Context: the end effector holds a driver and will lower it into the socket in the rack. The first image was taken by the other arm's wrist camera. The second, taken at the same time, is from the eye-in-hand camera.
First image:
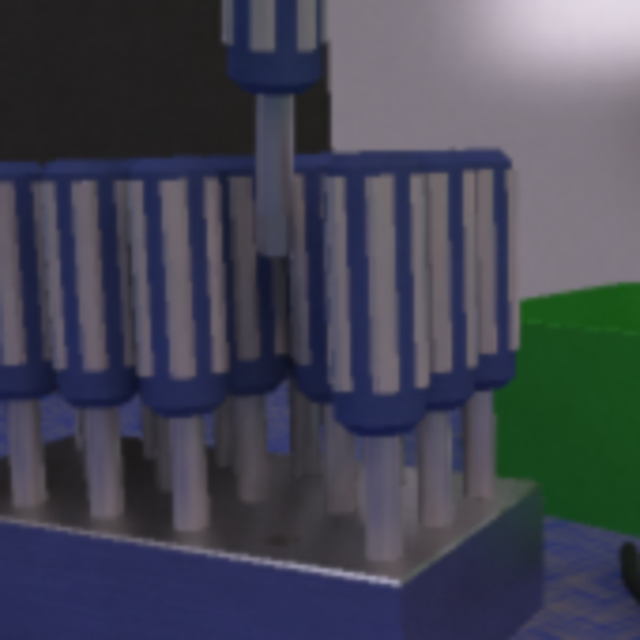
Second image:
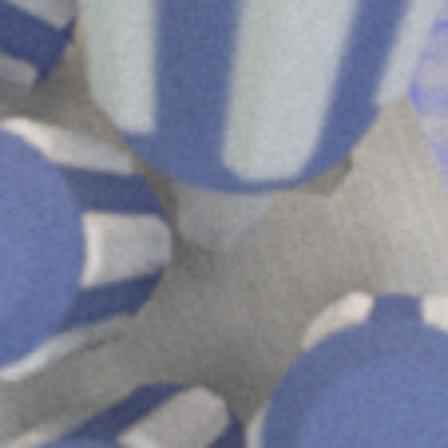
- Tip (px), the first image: (274, 252)
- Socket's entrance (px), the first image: (283, 540)
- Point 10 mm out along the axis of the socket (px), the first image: (281, 497)
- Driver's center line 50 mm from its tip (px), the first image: (275, 30)
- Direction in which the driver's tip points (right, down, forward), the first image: [-0.05, 0.92, 0.39]
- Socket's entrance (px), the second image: (316, 160)
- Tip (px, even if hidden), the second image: (219, 210)
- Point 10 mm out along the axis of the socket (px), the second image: (311, 157)
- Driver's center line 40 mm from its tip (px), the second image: (241, 52)
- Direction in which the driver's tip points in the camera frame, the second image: [-0.01, 0.29, 0.96]
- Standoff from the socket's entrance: 64.9 mm
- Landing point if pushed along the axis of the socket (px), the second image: (272, 213)
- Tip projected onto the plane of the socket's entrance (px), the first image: (286, 528)

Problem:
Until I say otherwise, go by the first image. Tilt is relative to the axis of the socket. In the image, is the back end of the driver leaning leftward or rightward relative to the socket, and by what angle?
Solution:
Rightward, 2°

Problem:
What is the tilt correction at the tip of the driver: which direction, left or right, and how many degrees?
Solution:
Right, 2°

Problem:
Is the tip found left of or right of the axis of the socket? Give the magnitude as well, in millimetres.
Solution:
Right, 0.7 mm

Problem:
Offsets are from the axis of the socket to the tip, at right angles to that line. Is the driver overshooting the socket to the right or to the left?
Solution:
right

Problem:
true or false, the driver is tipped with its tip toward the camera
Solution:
false

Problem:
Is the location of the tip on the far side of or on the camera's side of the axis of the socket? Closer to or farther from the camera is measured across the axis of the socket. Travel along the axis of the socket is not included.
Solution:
Far side

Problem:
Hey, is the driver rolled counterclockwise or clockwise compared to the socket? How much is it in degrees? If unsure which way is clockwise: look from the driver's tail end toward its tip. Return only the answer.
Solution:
Clockwise, 21°

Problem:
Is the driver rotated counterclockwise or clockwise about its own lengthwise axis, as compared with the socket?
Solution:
Clockwise

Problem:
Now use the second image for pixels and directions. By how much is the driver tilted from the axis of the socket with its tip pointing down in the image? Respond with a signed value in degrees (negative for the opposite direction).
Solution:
15

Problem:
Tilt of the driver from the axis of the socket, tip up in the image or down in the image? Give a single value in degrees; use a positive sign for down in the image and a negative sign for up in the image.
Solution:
15

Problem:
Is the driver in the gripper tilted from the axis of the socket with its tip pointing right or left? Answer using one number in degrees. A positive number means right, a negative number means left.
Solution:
-7

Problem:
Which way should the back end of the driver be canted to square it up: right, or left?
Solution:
It should be canted left.
